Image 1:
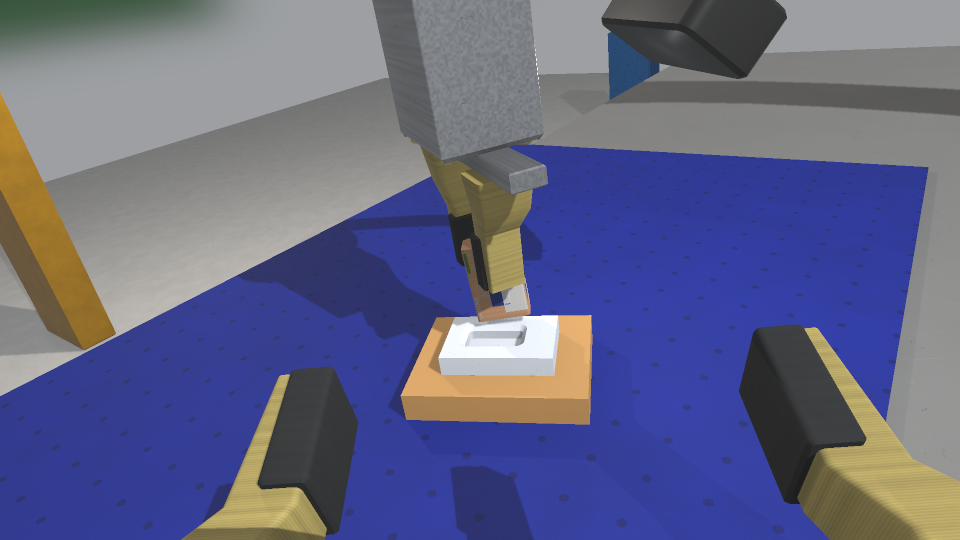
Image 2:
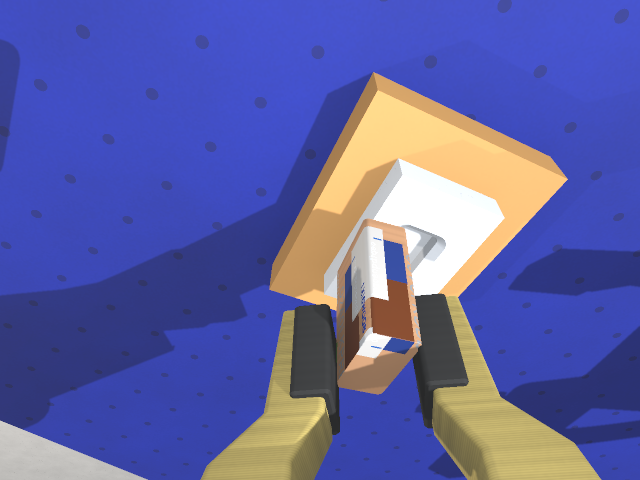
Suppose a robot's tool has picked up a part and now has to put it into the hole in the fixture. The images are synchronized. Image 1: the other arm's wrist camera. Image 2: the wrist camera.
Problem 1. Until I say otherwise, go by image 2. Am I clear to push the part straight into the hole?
No. Tilt the part's tail end 2.7° right and 4.0° to the near side, pivoting on its tip. Roll it 7.0° clockwise, as seen from its tail end. Move the part 7 mm right and 9 mm to the far side. Then push it straight in.

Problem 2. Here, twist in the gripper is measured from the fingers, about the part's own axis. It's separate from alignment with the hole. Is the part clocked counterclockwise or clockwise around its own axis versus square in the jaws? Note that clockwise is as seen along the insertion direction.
clockwise

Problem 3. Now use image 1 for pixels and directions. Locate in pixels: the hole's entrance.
(493, 335)

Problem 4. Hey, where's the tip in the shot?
(504, 311)

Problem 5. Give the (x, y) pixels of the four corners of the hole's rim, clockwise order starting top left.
(469, 327), (522, 326), (518, 343), (463, 343)

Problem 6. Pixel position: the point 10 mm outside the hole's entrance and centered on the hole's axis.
(489, 311)

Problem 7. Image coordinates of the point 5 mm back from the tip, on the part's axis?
(502, 300)

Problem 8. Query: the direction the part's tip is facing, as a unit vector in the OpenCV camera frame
[0.21, 0.88, 0.43]

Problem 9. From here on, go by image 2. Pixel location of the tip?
(369, 252)

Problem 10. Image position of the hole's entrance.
(399, 265)

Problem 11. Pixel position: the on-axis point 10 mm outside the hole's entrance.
(405, 294)

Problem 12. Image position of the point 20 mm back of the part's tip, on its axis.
(373, 322)

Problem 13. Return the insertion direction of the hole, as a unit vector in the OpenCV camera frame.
[0.00, -0.63, 0.77]

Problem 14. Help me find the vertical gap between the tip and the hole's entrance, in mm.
3

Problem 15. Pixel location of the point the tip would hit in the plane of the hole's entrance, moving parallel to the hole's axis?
(368, 243)

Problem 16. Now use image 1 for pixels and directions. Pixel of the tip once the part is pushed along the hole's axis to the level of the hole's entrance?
(505, 319)

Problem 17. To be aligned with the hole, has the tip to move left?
yes

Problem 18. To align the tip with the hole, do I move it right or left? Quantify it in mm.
5 mm left
